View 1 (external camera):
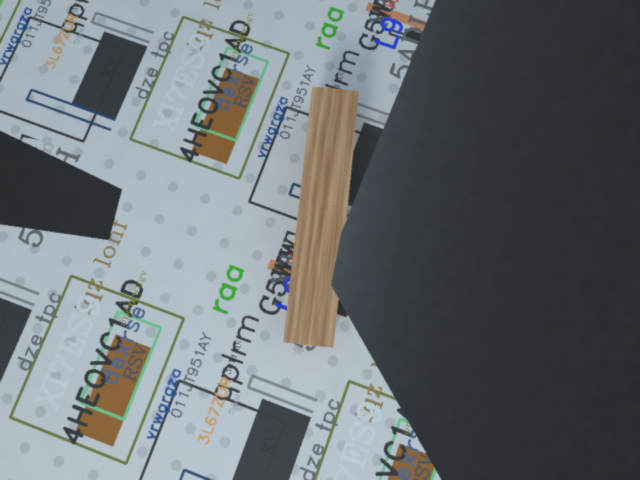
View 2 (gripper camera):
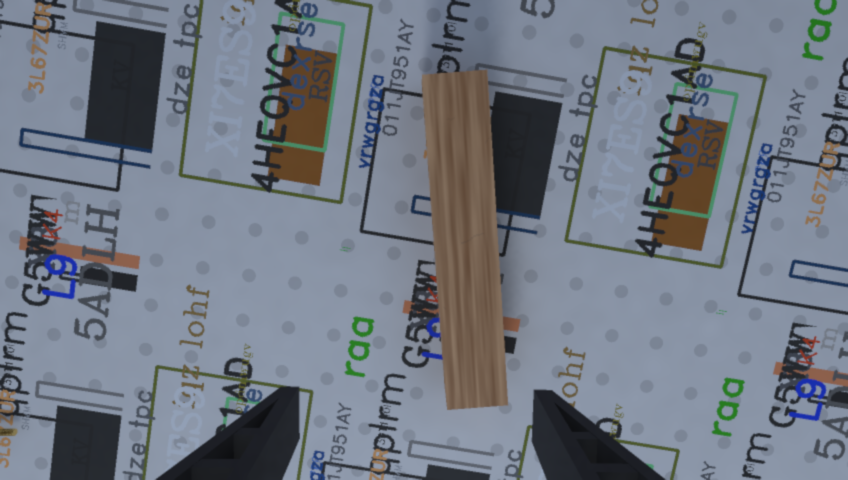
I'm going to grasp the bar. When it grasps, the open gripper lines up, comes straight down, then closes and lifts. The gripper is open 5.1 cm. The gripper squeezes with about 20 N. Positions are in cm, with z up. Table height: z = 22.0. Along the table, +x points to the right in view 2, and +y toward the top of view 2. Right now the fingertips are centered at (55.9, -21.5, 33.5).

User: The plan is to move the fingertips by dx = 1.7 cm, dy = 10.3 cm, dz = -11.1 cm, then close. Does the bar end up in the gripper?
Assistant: No.

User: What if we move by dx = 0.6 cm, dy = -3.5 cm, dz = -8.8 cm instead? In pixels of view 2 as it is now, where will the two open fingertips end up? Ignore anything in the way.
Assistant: (366, 406) and (503, 408)

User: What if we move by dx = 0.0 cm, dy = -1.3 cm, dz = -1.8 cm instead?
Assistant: (315, 431) and (518, 434)

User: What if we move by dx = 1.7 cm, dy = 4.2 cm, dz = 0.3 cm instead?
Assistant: (376, 221) and (624, 224)

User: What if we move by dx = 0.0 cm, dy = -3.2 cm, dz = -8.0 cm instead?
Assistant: (346, 408) and (488, 410)

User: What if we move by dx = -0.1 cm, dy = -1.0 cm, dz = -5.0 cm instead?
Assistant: (330, 376) and (498, 378)

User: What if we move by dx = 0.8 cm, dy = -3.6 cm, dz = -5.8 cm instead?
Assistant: (364, 446) and (522, 448)

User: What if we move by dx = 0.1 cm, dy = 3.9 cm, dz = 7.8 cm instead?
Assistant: (106, 349) and (734, 357)
